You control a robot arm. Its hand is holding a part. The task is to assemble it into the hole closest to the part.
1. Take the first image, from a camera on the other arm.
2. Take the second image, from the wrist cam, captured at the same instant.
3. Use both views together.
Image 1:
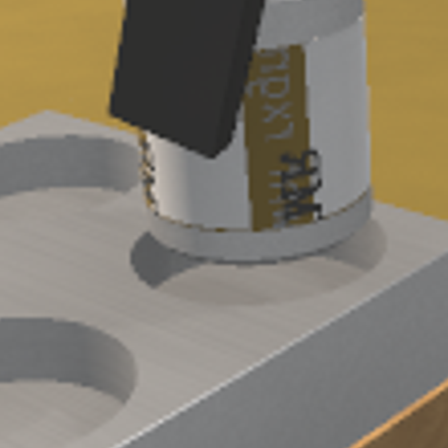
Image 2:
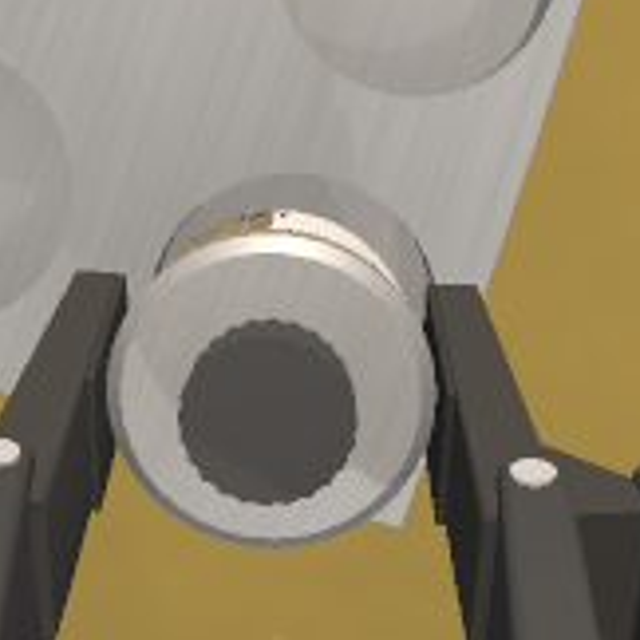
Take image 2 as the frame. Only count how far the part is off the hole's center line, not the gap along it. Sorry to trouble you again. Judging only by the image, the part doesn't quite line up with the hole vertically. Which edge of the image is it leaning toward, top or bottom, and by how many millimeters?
Bottom, 1.8 mm
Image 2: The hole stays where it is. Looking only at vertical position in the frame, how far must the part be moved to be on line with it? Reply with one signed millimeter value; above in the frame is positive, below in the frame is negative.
+1.8 mm
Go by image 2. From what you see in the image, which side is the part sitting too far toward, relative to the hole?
The left
